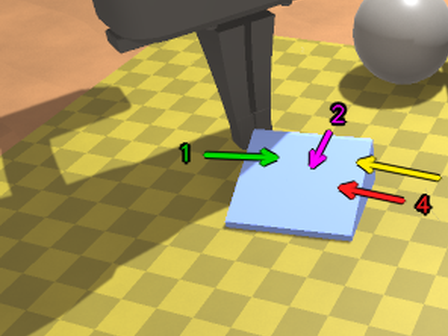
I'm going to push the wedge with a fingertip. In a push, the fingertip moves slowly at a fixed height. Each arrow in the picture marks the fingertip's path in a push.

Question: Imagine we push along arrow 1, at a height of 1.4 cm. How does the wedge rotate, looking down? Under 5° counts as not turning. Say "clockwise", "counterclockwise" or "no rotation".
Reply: clockwise
